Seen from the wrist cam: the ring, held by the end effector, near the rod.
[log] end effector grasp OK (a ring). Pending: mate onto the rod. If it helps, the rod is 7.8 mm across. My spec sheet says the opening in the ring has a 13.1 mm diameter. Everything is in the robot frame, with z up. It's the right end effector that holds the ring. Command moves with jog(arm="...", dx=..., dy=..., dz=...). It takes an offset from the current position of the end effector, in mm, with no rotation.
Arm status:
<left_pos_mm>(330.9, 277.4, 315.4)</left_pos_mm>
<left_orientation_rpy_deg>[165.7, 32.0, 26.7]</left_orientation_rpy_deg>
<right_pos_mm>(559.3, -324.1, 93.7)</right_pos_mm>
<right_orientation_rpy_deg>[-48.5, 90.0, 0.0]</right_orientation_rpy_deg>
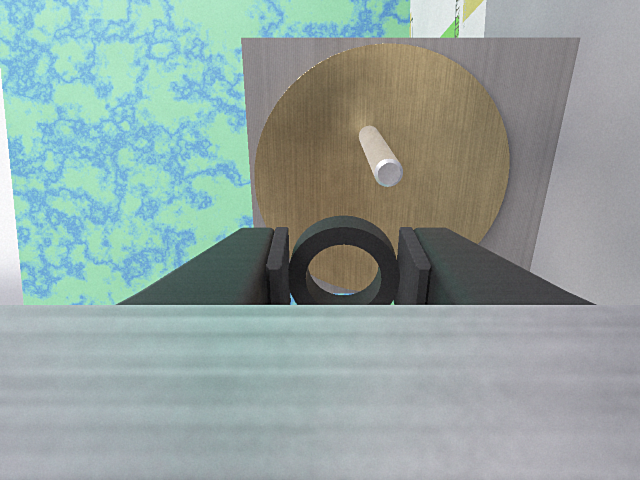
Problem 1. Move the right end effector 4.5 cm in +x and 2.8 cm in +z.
jog(arm="right", dx=45.0, dy=0.0, dz=28.0)
